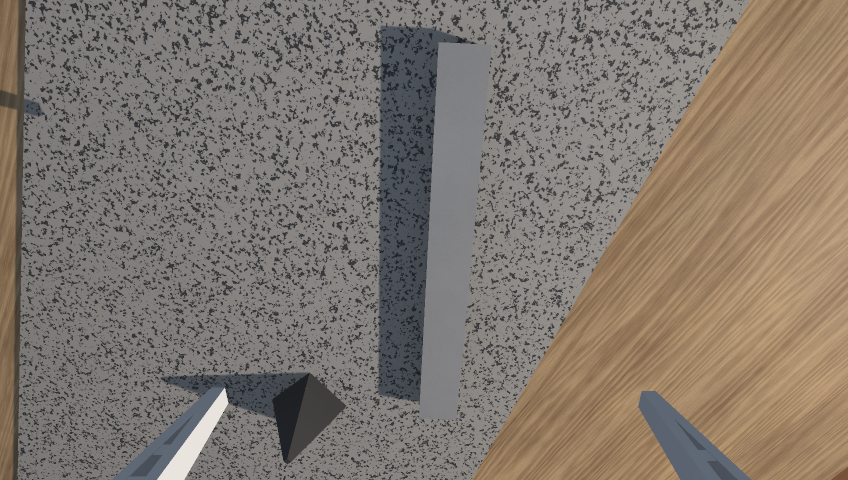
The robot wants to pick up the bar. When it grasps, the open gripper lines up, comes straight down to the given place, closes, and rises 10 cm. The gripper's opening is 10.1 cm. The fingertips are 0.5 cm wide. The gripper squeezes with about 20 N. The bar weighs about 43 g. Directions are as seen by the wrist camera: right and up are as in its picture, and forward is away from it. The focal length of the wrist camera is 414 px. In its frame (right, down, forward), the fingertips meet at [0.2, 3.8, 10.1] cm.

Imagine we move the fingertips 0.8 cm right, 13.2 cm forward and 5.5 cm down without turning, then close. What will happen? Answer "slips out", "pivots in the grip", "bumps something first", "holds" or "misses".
holds

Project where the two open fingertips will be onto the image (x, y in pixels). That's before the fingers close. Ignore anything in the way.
[352, 404] and [531, 405]

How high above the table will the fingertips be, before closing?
0.6 cm

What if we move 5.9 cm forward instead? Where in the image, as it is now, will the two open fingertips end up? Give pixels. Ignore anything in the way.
[299, 338] and [559, 339]

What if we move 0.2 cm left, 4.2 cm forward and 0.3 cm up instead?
[277, 341] and [570, 342]

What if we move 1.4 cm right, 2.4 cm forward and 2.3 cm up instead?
[309, 292] and [643, 293]

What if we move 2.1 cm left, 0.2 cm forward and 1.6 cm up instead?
[144, 327] and [549, 329]

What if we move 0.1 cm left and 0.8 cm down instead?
[223, 428] and [636, 432]

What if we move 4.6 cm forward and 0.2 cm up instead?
[287, 340] and [572, 342]

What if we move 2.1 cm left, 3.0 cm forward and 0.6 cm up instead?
[204, 340] and [522, 341]
